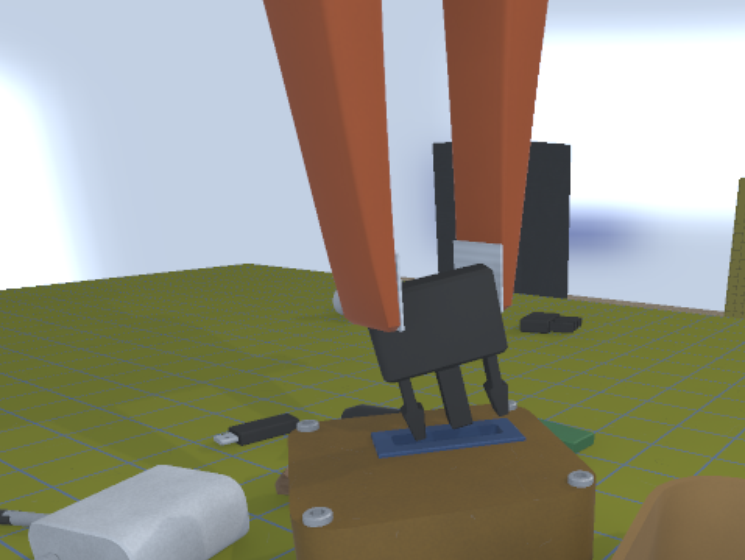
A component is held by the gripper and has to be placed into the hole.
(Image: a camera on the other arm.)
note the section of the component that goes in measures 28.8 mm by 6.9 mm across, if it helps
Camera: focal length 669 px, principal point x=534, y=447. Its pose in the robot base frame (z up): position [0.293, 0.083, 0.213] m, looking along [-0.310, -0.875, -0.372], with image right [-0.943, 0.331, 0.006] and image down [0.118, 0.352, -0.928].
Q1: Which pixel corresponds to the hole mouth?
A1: x=447, y=434
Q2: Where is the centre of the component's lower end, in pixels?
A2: x=460, y=422
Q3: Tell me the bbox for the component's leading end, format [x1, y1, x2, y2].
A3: [411, 405, 509, 441]
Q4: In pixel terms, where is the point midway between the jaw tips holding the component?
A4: x=432, y=316
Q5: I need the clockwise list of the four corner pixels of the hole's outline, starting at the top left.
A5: x=390, y=435, x=496, y=424, x=504, y=433, x=394, y=445
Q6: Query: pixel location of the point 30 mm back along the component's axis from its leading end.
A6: x=434, y=316
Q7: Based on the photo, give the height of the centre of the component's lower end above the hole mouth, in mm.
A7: 2.8 mm
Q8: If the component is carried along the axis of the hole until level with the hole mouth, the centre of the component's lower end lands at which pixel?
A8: x=460, y=432
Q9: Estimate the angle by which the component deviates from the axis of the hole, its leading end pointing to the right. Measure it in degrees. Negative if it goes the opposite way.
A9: 10.7
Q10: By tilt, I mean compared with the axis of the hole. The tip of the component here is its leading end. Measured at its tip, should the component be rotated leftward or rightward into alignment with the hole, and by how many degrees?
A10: Leftward, 10.7°
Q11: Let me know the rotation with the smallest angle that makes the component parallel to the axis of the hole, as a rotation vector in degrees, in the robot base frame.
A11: [2, -11, 0]
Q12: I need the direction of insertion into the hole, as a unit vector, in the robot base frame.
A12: [0.00, 0.00, -1.00]
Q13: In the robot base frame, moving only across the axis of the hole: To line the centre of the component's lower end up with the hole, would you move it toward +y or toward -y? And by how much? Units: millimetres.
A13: +y, 0.2 mm
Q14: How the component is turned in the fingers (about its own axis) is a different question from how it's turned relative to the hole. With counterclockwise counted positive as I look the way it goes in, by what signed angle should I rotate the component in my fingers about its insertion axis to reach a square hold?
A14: 30.5°
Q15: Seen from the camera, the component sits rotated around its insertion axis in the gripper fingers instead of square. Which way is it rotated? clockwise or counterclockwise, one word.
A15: clockwise
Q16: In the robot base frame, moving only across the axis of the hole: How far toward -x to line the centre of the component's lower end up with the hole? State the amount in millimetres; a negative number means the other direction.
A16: -3.7
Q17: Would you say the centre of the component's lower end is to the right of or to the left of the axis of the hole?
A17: right
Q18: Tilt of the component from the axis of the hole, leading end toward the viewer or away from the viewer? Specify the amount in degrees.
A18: away, 4.2°
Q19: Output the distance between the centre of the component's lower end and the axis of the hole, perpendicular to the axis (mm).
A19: 3.7 mm
